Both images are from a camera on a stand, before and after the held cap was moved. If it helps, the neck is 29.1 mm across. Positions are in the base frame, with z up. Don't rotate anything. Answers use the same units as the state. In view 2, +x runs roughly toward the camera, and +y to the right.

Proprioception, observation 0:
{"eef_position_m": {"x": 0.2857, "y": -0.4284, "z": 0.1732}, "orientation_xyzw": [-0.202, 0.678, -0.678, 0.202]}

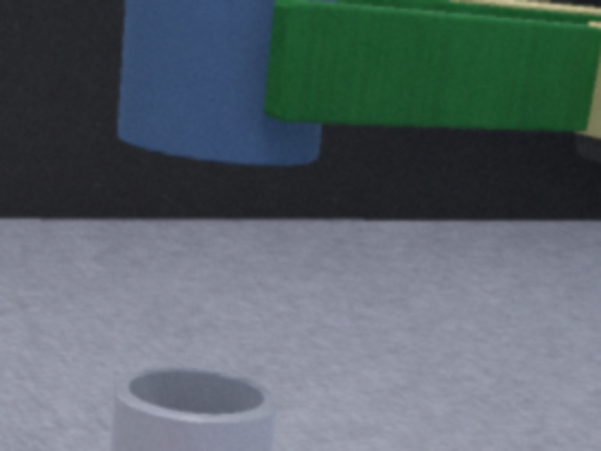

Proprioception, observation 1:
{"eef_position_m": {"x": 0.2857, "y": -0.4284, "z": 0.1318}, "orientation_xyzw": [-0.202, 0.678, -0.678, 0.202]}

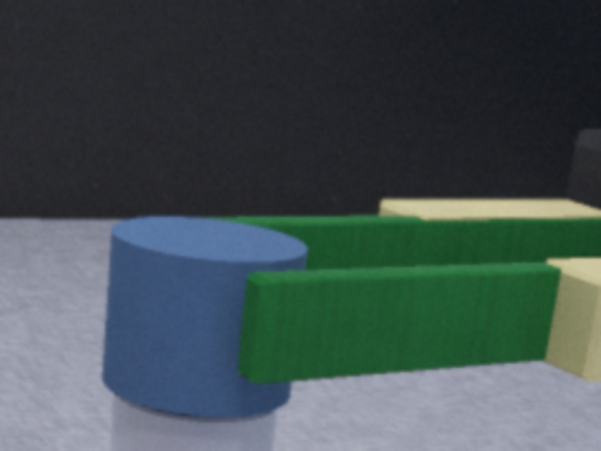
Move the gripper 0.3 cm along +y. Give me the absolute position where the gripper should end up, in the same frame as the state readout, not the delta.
{"x": 0.2857, "y": -0.4254, "z": 0.1318}
